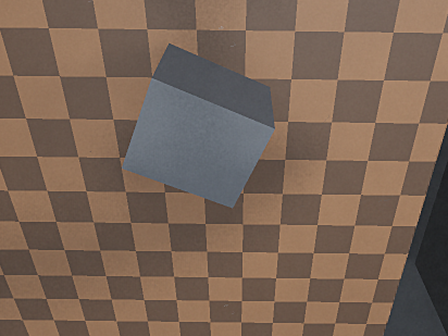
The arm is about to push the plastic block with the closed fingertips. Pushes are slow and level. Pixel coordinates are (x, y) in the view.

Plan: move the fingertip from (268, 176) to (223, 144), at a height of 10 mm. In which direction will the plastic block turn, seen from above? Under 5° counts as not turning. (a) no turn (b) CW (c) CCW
b

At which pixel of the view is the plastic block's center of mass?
(200, 125)
